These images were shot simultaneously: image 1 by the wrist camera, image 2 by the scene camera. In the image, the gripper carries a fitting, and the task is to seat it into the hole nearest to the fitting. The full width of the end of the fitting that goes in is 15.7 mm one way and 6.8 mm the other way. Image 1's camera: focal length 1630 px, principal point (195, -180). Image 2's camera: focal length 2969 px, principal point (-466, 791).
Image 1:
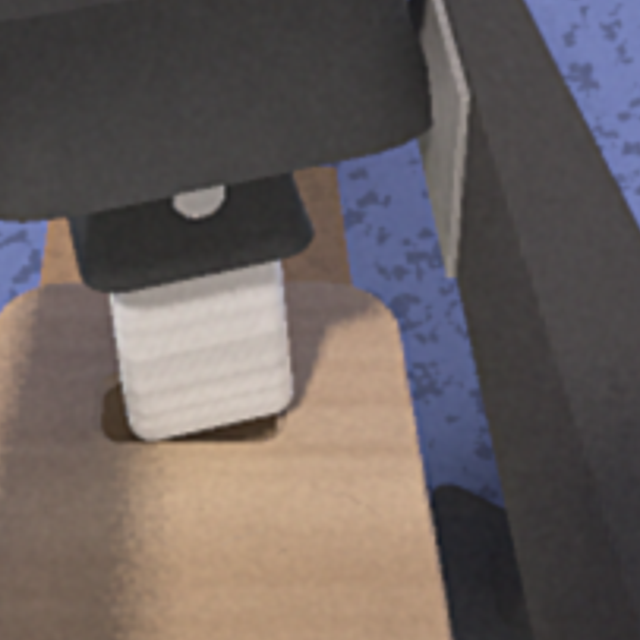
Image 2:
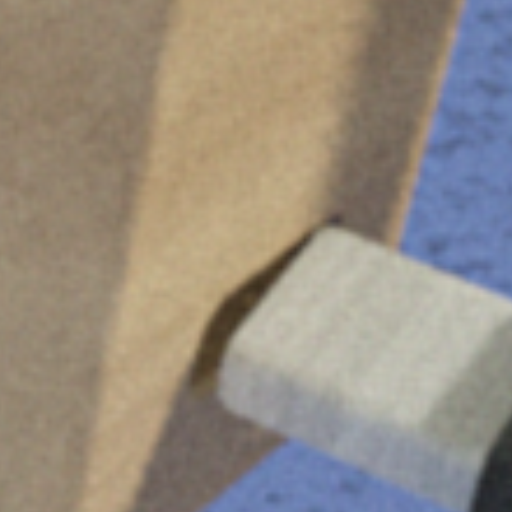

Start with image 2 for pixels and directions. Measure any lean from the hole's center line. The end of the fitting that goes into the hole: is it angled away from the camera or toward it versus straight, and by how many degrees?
Toward the camera, 4°
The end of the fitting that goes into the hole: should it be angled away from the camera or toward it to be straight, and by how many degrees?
Away from the camera, 4°
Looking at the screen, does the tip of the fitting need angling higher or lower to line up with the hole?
Higher
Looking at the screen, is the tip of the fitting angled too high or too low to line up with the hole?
Too low
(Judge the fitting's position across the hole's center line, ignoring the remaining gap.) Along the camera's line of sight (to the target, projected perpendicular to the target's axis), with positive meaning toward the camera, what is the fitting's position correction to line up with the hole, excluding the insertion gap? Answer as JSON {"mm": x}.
{"mm": -2.3}
